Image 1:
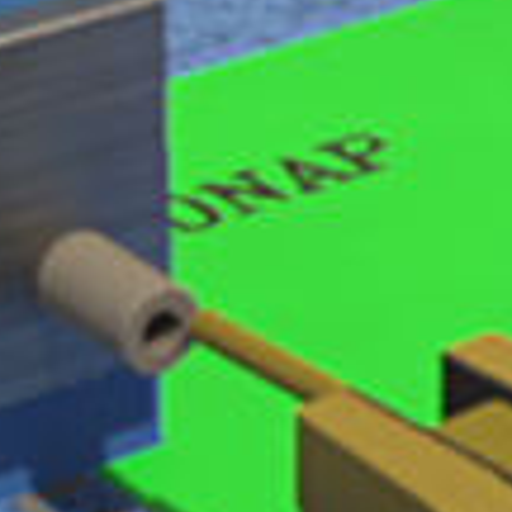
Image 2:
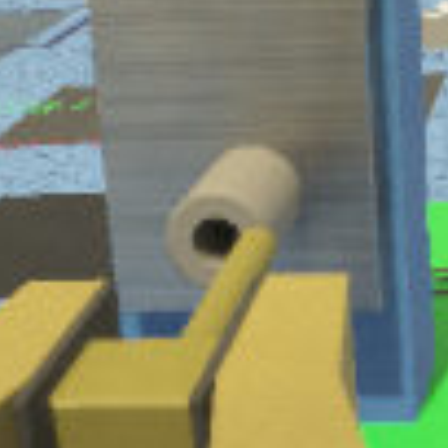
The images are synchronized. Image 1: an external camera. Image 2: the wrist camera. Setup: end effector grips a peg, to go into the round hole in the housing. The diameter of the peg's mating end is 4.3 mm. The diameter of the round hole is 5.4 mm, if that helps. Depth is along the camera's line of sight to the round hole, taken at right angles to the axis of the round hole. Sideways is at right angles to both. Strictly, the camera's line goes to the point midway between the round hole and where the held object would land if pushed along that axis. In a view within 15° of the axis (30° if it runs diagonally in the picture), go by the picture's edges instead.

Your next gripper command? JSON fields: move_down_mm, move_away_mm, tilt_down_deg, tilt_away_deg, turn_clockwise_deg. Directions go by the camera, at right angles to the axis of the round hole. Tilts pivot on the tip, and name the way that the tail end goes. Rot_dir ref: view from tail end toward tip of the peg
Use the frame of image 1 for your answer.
{"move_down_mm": 3.1, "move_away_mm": -3.6, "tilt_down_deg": 3, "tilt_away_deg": -1, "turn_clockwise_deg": 0}
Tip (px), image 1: (202, 326)
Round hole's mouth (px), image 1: (162, 332)
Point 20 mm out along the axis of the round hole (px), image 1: (263, 398)
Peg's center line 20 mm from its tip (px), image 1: (311, 386)
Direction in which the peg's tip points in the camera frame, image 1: [-0.60, -0.29, 0.75]
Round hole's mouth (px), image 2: (216, 242)
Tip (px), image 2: (257, 247)
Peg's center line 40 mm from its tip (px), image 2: (179, 389)
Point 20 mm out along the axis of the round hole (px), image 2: (168, 307)
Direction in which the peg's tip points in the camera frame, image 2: [-0.04, -0.35, 0.94]
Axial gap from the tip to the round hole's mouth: 1.3 mm
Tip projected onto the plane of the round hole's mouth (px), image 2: (260, 243)
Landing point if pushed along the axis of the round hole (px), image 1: (195, 321)
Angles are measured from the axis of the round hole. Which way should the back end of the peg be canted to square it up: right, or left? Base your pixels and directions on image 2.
It should be canted left.
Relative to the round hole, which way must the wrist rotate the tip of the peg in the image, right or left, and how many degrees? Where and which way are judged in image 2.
Right, 3 degrees
